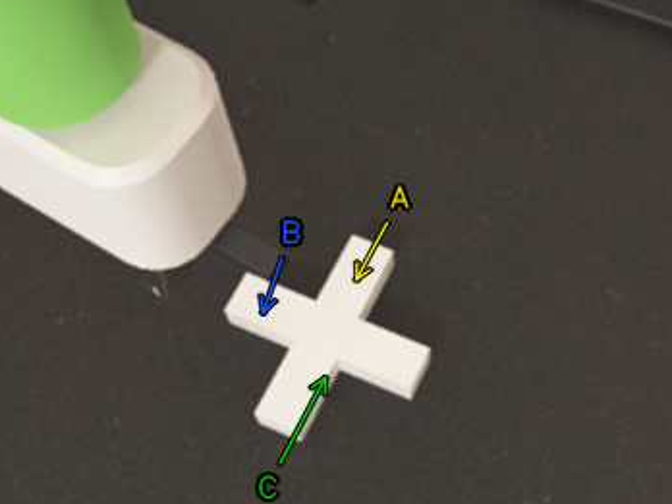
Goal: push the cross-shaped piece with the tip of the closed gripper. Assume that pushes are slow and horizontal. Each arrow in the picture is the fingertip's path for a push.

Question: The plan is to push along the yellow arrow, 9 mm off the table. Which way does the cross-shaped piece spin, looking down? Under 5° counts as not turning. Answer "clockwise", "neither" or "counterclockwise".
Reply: neither

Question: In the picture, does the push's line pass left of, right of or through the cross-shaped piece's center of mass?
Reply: Through it

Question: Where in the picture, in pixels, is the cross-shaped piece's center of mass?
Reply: (327, 335)

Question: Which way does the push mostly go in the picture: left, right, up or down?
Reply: down

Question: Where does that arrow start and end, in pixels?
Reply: From (387, 222) to (356, 279)
